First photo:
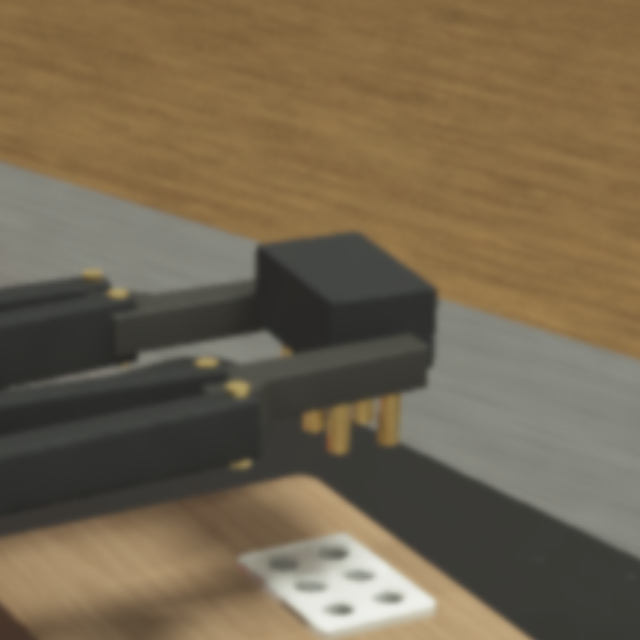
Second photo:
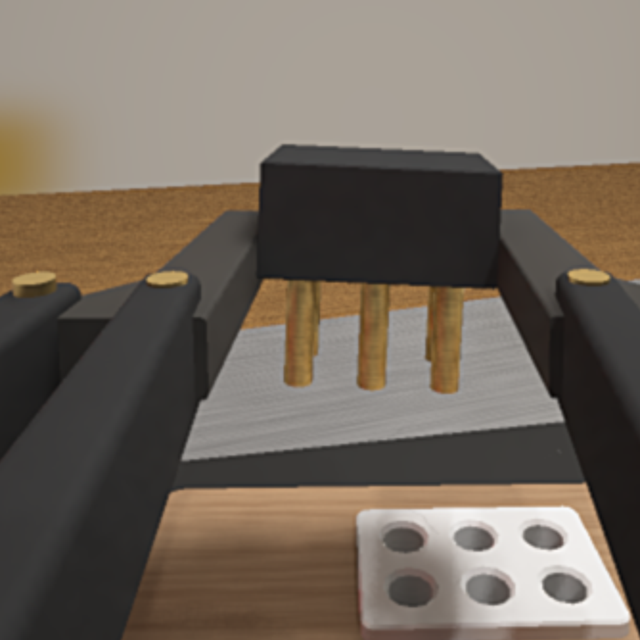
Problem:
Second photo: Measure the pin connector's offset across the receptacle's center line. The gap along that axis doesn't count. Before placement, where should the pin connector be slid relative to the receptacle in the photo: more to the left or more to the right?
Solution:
It should be slid more to the right.
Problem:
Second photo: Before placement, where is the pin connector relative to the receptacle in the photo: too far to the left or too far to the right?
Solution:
It's too far to the left.
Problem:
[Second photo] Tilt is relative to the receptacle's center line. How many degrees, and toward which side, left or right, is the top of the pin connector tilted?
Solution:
2 degrees, right
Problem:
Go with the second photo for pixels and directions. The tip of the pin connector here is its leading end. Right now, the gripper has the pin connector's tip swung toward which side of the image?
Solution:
Left
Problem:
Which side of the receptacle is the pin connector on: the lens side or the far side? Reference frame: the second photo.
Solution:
the far side
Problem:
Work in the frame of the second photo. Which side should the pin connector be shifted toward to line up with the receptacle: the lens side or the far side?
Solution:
the lens side
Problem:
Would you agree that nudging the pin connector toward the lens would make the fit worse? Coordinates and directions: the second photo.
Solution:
No
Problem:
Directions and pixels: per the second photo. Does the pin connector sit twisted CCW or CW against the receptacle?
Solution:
It sits twisted 3° CW.
